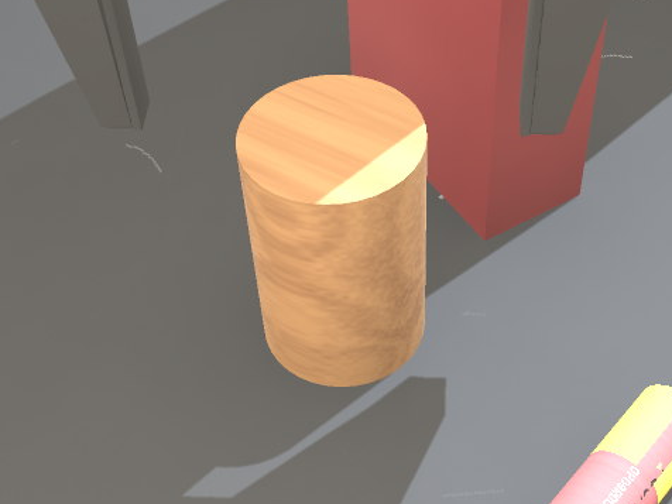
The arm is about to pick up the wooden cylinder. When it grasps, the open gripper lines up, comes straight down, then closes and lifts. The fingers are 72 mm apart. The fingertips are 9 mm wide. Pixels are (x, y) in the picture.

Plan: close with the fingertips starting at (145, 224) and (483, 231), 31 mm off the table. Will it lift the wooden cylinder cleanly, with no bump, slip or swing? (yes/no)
yes
